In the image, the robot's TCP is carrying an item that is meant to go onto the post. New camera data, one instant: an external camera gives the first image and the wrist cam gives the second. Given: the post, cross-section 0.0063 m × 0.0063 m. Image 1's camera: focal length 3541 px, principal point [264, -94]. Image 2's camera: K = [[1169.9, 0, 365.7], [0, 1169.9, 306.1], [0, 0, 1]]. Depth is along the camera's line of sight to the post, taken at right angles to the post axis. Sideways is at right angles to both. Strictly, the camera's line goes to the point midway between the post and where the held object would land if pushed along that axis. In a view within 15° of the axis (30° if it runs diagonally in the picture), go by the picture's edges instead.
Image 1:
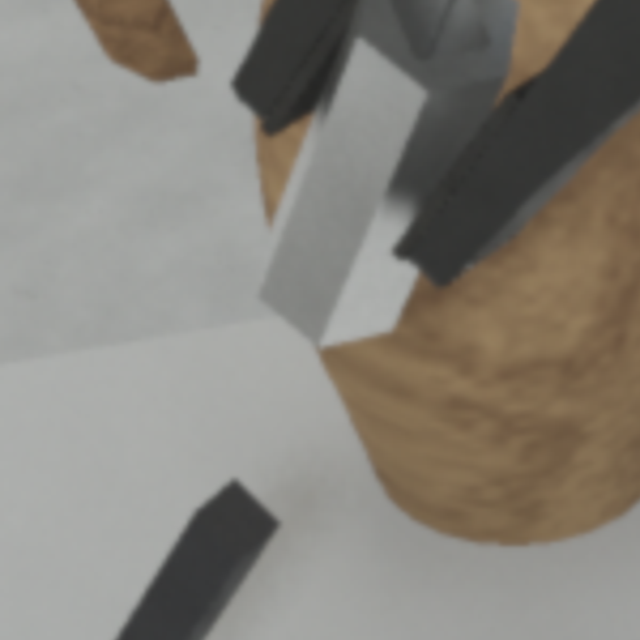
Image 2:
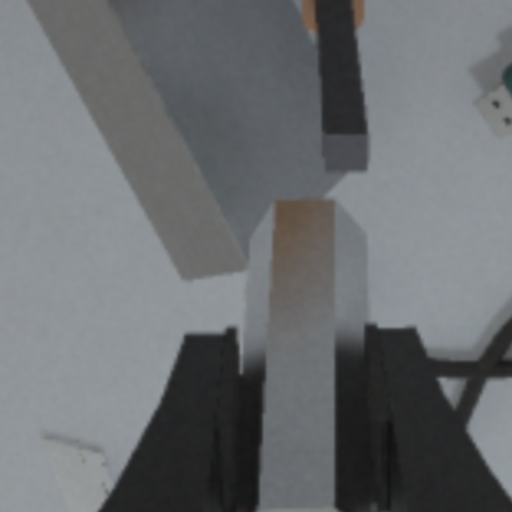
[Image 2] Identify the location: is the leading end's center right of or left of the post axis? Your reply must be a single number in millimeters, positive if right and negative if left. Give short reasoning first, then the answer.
Leading end at [308, 234], post at [346, 153]
Gap along the axis ≈ 28.0 mm
Pushed straight on, it lands at [304, 119]
Its miss has a component of 40.1 px left
Scale that way ≈ 7.0 px/mm
Offset = 40.1 / 7.0 = 5.7 mm
=> -5.7
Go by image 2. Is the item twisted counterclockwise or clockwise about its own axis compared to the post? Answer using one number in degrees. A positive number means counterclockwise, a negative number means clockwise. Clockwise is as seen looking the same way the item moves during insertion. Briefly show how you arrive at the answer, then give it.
Across its leading end, its midline runs from [262, 217] to [353, 250]
Matched to the post, that would run from [258, 234] to [359, 234]
So it's rolled about 27° clockwise
=> -27
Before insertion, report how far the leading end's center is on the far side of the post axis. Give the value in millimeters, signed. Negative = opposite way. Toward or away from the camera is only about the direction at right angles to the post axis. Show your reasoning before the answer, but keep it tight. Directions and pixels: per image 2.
Image 2: leading end at [308, 234], post at [346, 153]
Image 1: leading end at [330, 281], post at [237, 518]
Let g be the gap along the axis, d the offset away from image 2's camera, and s the offset to the right in image 2
s ≈ -5.7 mm
In image 2 it looks 9.4 mm out along the axis: 0.52 g + 0.85 d + 0.03 s = 9.4
In image 1 it looks 22.0 mm out along the axis: 0.59 g - 0.79 d - 0.16 s = 22.0
Solving: g = 27.9 mm, d = -5.8 mm
=> -5.8
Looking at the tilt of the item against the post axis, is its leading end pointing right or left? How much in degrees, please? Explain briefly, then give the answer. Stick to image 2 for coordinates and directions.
Leading end at [308, 234]
30 mm back along its center line: [303, 434]
If it were straight, that would be at [315, 403]
The difference has a component of 14.3 px left
At about 9.62 px/mm, that's 14.3 / 9.62 = 1.5 mm
Its rear end leans asin(1.5 / 30) = 3° that way, so its leading end points right
=> right, 3 deg
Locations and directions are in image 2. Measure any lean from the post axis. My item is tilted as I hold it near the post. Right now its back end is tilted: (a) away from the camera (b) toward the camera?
a
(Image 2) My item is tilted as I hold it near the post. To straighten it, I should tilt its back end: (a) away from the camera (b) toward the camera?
b
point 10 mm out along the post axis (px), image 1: [272, 464]
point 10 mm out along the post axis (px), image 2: [350, 191]
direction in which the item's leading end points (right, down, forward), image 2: [-0.02, -0.75, 0.67]
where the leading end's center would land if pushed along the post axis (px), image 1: [230, 442]
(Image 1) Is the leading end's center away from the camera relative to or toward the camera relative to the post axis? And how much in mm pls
away, 7.0 mm
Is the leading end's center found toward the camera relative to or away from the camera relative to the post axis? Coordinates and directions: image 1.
away
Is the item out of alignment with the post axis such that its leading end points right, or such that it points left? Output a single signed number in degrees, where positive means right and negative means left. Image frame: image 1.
5
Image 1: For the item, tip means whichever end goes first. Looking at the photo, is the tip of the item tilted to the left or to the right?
To the right.
